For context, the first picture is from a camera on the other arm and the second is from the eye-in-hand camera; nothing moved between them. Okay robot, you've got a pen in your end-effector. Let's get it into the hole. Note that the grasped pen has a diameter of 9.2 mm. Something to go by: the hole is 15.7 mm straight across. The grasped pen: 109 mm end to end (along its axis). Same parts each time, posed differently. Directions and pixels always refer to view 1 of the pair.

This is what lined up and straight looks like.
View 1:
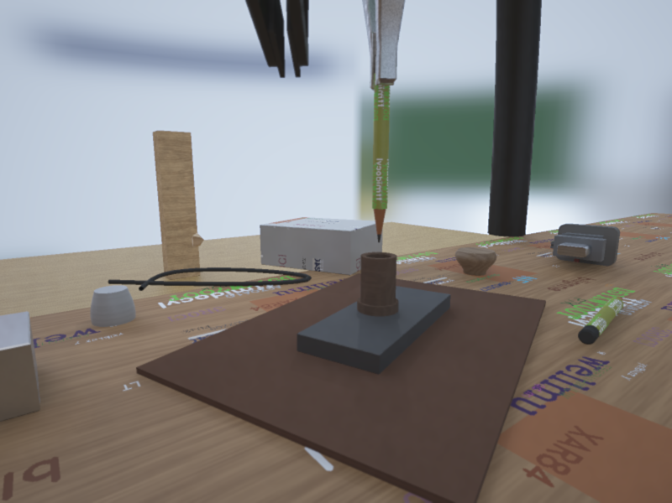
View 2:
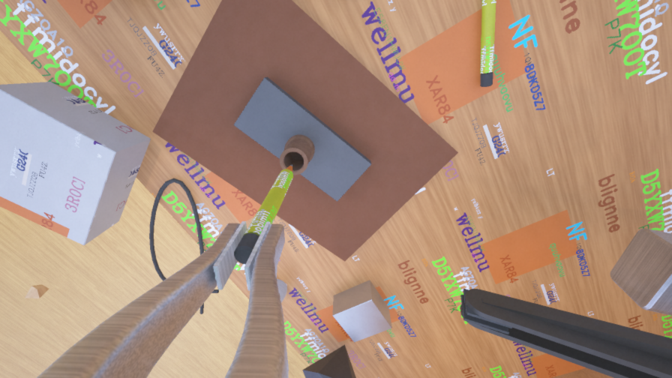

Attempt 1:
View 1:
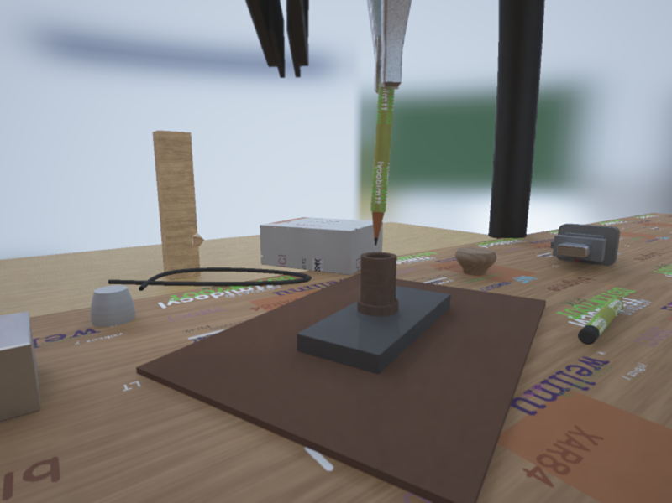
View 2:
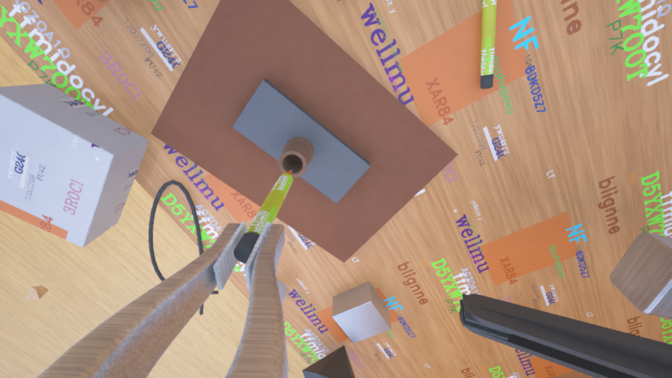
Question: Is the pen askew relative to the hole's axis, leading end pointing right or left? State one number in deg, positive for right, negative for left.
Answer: -3
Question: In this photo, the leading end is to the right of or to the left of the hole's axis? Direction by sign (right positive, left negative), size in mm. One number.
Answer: -2.0
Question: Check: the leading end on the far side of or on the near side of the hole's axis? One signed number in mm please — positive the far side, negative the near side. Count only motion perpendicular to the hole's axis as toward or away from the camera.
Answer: -0.5
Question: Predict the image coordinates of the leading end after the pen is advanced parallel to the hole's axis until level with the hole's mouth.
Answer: (375, 255)
